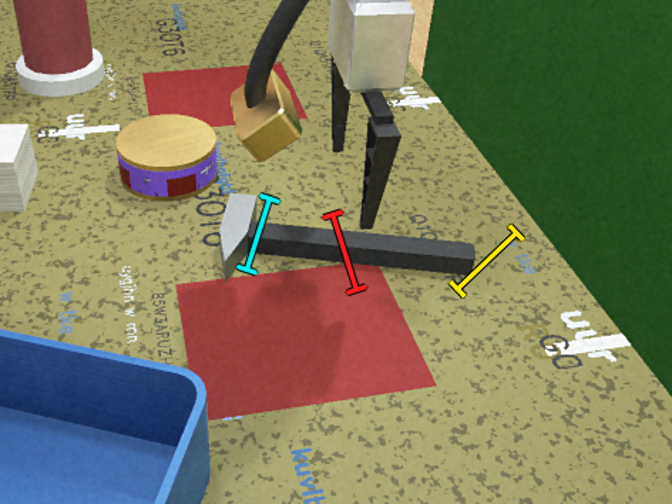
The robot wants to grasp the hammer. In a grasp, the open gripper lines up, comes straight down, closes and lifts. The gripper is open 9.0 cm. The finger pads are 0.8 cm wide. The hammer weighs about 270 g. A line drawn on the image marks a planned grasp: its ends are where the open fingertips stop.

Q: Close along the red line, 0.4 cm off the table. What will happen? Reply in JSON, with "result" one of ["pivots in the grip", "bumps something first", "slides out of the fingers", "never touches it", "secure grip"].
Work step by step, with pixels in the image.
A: Open fingertips: (332, 214) and (356, 289)
Way in: clear.
The fingers overlap it by 1.2 cm from their tips.
Width at the pads: 2.1 cm
Once gripped, the pads press on it about 15° from head-on.
Weight: about 270 g
Center of mass: (250, 232), 7.3 cm horizontally from the middle of where it's gripped
That's more twist than the pads can resist.
Answer: {"result": "pivots in the grip"}
